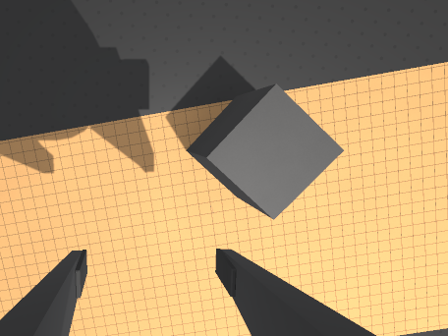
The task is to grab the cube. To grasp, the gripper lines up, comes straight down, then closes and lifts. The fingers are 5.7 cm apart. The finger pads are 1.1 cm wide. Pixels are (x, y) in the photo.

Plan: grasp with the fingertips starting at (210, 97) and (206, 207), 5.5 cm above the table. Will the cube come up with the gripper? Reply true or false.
false
